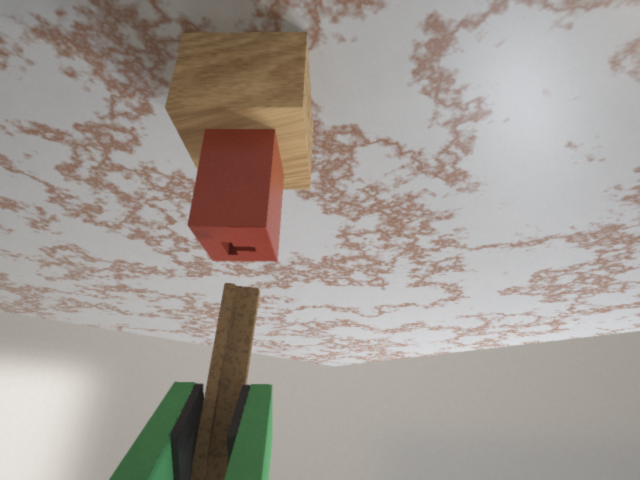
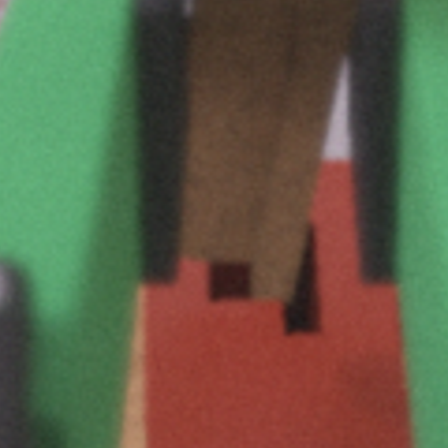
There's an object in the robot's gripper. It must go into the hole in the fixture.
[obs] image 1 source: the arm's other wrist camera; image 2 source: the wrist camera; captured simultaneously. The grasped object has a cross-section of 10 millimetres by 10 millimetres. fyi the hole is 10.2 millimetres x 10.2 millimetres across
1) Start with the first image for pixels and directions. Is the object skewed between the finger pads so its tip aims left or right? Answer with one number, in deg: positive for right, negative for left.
4
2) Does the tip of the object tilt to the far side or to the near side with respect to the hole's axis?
near side
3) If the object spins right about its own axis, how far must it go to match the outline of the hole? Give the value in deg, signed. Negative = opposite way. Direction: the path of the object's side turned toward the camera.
-3
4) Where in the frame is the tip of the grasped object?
(243, 287)
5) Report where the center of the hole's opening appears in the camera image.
(240, 248)
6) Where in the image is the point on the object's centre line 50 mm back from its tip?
(215, 466)
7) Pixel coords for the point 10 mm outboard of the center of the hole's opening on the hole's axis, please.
(236, 277)
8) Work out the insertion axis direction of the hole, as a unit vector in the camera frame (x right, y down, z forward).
[0.02, -0.91, 0.42]
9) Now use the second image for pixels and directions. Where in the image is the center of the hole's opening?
(263, 279)
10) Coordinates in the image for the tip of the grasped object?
(231, 243)
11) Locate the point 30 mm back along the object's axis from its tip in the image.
(255, 74)
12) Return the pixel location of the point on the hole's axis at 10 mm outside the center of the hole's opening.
(262, 249)
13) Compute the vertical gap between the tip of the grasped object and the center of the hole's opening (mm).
13.1 mm
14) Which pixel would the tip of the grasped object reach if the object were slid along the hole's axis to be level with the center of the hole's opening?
(233, 283)
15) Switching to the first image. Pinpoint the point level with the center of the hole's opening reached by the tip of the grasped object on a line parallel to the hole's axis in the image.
(248, 248)
